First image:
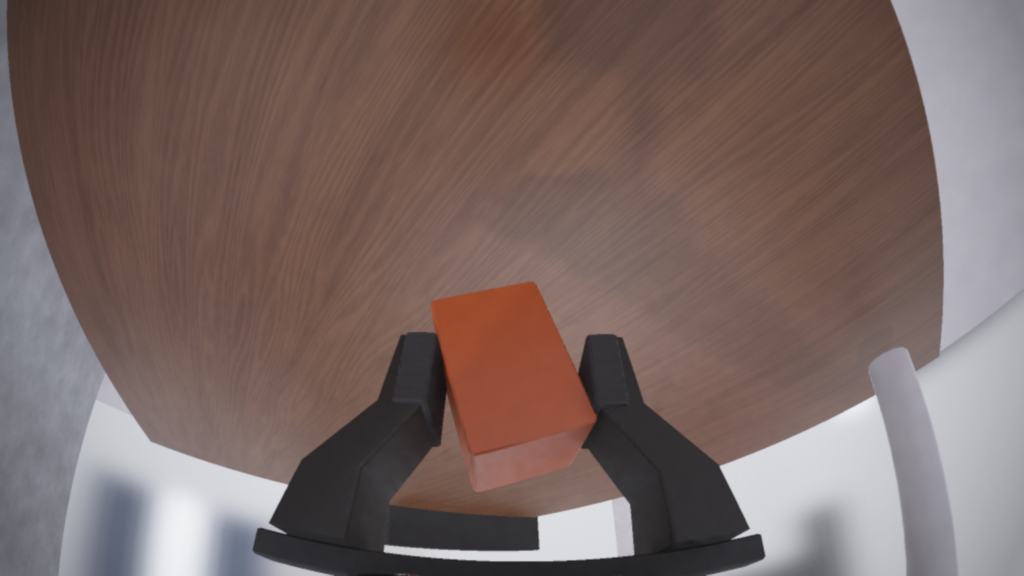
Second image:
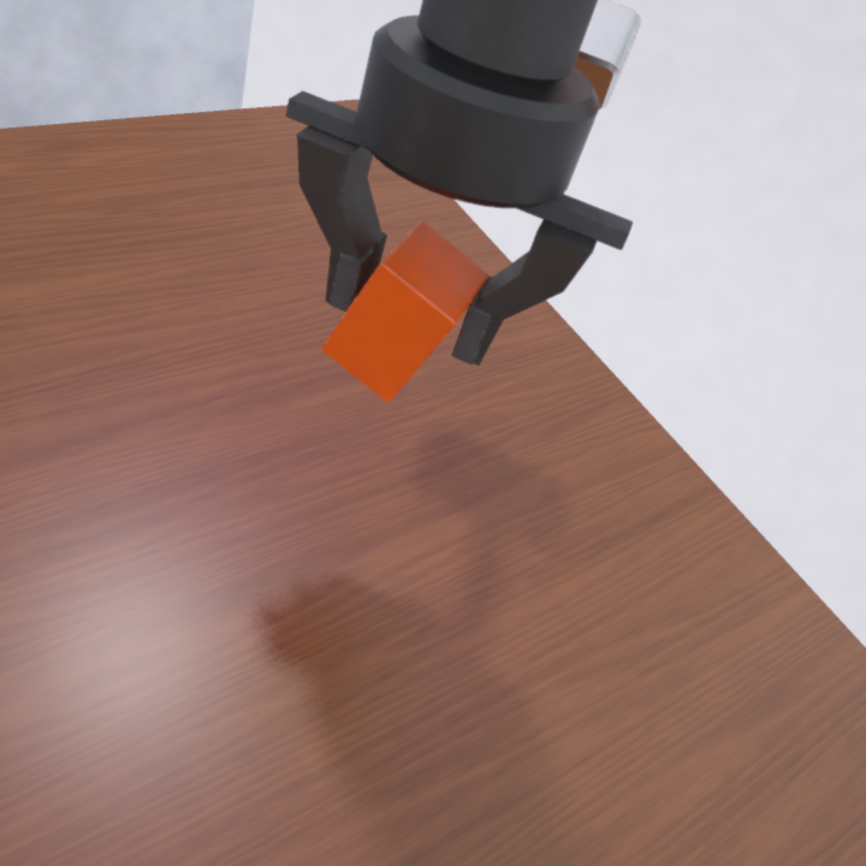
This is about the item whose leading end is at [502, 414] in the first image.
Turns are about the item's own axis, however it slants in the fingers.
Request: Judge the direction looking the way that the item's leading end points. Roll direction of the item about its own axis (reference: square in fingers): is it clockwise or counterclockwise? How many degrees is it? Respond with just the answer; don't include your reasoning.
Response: Counterclockwise, 18 degrees

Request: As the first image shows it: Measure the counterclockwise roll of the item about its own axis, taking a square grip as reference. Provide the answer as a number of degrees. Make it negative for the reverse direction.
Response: 18

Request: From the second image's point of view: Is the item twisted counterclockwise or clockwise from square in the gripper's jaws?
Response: Clockwise
